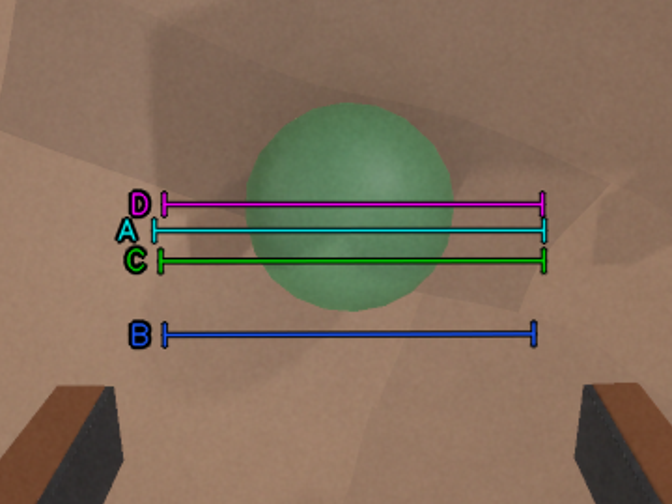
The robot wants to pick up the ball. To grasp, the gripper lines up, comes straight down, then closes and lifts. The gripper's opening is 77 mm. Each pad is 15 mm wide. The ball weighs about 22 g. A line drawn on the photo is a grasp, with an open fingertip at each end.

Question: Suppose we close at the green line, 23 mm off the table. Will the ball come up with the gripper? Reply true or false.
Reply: true
